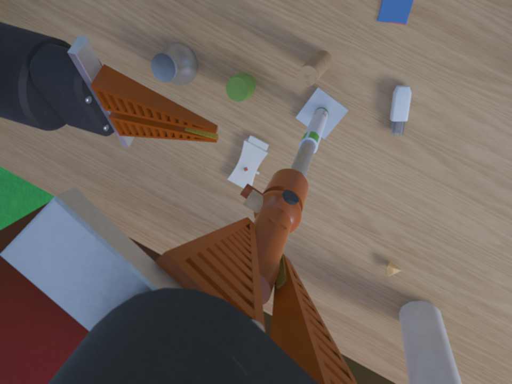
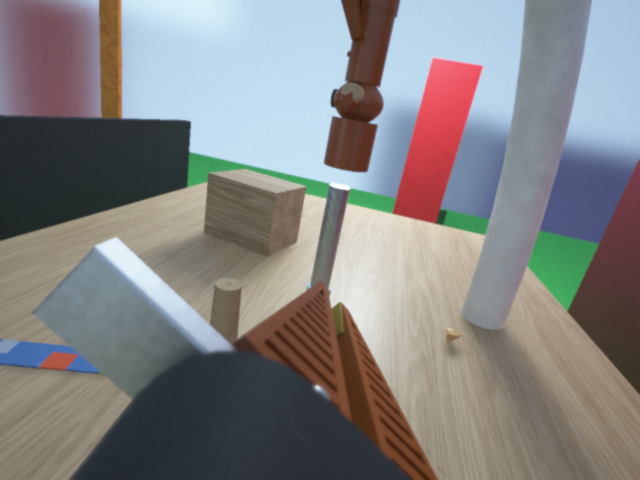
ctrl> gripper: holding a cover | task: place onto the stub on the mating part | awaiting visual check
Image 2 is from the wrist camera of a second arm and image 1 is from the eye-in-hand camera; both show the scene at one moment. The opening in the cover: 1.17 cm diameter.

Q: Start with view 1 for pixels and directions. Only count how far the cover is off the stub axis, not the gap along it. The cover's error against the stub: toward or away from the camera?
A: Away

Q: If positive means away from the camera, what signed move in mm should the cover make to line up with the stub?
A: -1 mm

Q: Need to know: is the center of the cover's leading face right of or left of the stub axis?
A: left

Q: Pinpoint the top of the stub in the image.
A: (295, 178)

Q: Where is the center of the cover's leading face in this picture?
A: (288, 186)

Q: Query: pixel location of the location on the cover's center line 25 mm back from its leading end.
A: (280, 206)

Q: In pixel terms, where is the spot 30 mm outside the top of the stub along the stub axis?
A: (286, 201)

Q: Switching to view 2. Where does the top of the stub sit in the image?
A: (339, 186)

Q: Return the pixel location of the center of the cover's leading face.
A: (345, 167)

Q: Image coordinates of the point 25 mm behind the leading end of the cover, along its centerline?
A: (355, 117)

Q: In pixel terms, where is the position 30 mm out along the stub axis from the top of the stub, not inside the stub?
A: (351, 128)

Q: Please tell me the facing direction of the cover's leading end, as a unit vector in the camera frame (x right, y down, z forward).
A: [-0.18, 0.93, 0.33]

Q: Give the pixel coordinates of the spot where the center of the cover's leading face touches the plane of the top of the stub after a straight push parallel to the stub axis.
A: (341, 187)

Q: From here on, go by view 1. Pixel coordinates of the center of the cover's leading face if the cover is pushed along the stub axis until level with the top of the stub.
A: (292, 178)
